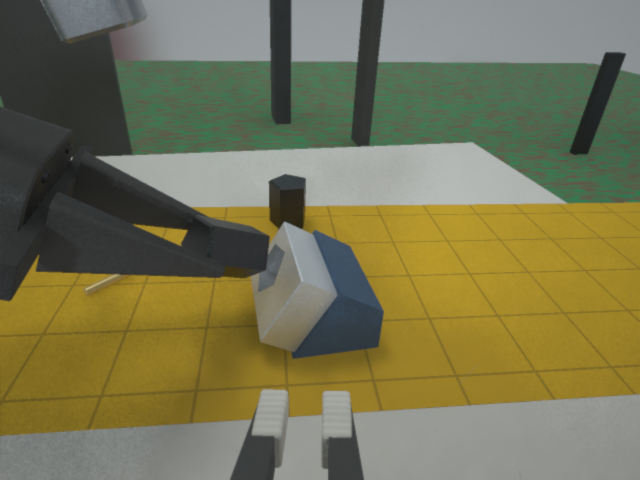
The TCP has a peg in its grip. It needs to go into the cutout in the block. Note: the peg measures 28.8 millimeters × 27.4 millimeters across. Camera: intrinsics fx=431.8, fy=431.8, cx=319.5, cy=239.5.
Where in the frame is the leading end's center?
(254, 252)

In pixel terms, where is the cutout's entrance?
(270, 267)

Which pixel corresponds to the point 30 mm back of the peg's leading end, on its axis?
(206, 245)

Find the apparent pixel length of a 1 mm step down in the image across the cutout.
1.8

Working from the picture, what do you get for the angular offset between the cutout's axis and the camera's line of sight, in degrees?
68 deg

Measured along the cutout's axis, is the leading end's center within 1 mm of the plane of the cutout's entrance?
no

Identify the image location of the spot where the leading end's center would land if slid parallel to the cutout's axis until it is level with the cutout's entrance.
(273, 260)

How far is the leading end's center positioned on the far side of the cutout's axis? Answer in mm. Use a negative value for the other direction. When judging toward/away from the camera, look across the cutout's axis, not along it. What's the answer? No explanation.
-1

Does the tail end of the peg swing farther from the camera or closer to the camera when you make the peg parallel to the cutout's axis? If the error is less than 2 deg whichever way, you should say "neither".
farther

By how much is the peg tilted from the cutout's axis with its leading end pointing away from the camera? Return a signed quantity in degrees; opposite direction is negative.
20

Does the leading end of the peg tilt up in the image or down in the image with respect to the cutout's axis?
up

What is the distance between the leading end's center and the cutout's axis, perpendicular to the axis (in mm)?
5 mm
